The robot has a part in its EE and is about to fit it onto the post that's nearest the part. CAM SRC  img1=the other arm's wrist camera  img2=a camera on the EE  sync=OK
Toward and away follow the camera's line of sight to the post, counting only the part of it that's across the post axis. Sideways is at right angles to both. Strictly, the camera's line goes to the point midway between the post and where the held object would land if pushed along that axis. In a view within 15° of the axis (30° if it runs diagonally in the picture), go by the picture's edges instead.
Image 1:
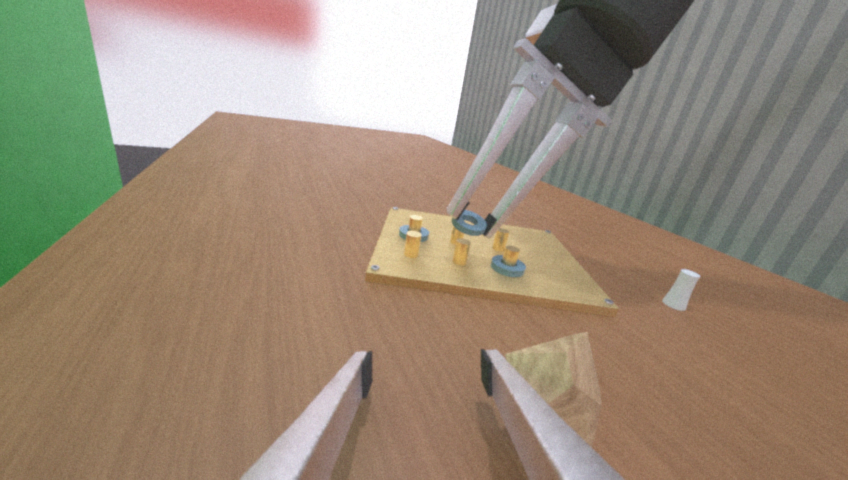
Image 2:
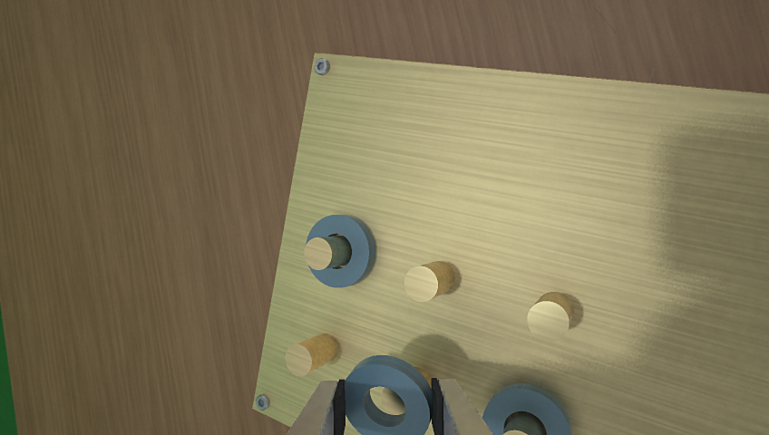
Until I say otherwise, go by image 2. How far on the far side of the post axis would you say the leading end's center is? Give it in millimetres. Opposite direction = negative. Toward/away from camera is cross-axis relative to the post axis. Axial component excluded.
-5.9
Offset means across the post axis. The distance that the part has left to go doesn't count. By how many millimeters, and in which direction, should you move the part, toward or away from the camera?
5.9 mm away from the camera
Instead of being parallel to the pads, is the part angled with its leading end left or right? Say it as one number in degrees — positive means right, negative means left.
20
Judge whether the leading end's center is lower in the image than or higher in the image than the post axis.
Higher
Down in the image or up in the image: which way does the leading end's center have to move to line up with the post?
Down
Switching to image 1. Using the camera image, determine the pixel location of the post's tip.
[463, 241]
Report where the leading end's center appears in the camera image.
[467, 225]
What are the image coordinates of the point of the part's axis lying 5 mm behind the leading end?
[469, 220]
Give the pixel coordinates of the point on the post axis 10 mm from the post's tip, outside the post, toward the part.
[466, 229]
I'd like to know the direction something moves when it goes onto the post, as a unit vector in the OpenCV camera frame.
[-0.15, 0.91, 0.39]
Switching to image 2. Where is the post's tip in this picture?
[397, 400]
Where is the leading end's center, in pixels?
[390, 395]
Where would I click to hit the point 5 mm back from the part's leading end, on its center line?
[384, 405]
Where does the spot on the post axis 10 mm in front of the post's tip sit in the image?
[383, 412]
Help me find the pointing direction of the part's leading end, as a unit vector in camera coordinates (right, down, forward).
[0.33, -0.25, 0.91]
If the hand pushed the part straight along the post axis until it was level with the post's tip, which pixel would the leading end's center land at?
[404, 383]
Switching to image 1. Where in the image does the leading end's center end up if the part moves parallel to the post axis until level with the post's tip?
[464, 238]
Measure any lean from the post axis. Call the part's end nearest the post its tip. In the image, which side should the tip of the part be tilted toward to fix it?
Right
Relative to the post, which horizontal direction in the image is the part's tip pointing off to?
Left
